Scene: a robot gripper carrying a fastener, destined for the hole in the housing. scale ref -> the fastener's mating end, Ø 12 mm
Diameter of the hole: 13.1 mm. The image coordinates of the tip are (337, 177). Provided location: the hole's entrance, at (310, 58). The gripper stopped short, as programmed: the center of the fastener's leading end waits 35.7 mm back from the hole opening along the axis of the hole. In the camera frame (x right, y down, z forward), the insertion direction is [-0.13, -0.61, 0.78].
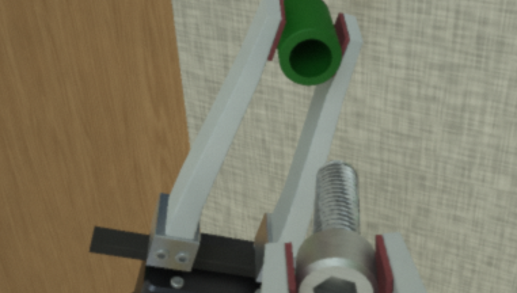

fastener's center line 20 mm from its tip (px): (336, 219)
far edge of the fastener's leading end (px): (340, 193)
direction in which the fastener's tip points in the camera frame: [0.01, -0.54, 0.84]
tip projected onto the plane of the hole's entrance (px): (321, 108)
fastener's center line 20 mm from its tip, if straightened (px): (348, 225)

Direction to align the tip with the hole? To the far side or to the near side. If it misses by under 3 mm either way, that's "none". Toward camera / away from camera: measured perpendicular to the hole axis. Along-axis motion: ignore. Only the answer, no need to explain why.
near side

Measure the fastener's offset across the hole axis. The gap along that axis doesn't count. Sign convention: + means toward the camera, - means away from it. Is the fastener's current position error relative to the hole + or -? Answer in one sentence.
The error is -.

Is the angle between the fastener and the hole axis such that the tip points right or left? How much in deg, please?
7 degrees right

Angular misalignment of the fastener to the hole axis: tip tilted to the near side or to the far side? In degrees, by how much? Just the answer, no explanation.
7 degrees to the far side

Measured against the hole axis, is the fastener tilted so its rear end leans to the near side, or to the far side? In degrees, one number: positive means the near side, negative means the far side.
+7
